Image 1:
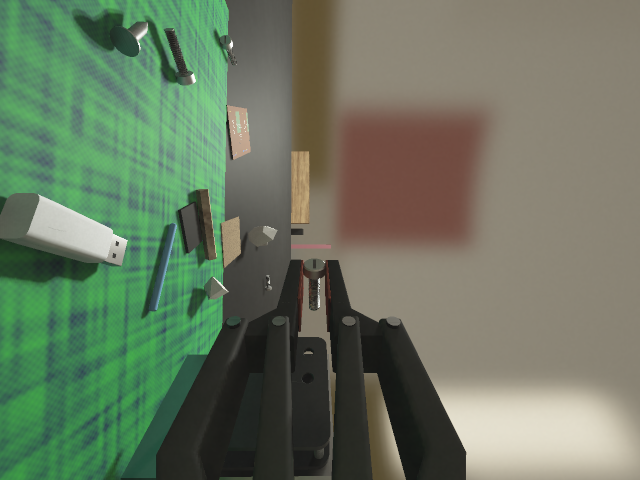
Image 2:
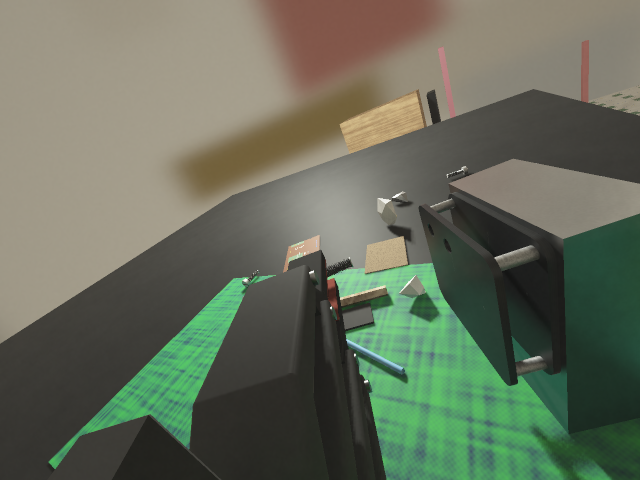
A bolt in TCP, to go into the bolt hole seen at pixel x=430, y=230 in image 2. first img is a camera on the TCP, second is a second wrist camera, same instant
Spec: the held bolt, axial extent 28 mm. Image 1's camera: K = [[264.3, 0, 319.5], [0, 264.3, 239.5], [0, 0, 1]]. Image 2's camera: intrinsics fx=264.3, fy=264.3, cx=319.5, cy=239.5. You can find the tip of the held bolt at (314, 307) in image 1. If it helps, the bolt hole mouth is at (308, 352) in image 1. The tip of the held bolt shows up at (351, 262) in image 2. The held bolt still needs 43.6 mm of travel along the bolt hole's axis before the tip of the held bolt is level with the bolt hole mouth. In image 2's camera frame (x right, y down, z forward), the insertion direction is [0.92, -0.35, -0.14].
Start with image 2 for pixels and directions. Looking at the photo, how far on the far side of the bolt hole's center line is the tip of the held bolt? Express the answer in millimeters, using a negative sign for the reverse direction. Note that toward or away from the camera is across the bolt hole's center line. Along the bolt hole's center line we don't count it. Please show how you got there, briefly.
Image 2: tip at (351, 262), bolt hole at (430, 230)
Image 1: tip at (314, 307), bolt hole at (308, 352)
Let g be the gap along the axis, d the offset away from image 2's camera, and s the offset downward in image 2
s ≈ 1.6 mm
In image 2 it looks 40.0 mm out along the axis: 0.97 g + 0.24 d = 40.0
In image 1 it looks 22.5 mm out along the axis: 0.68 g + 0.65 d - 0.35 s = 22.5
Solving: g = 43.8 mm, d = -10.3 mm
Answer: -10.3

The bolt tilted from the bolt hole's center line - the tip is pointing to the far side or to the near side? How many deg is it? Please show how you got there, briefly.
If it were straight, the bolt would be seen about 94° from end-on
It's seen about 90° from end-on
Its rear end leans 94 - 90 = 4° to the near side, so its tip points to the far side
Answer: 4° to the far side
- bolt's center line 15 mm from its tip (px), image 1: (314, 285)
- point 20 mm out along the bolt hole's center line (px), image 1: (308, 328)
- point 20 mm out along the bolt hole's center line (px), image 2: (393, 243)
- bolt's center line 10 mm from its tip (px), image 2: (333, 269)
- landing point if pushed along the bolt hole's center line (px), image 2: (437, 231)
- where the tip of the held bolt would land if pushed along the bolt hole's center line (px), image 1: (313, 364)

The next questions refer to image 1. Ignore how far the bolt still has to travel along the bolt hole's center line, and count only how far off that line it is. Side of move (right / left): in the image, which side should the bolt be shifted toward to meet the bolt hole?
Left
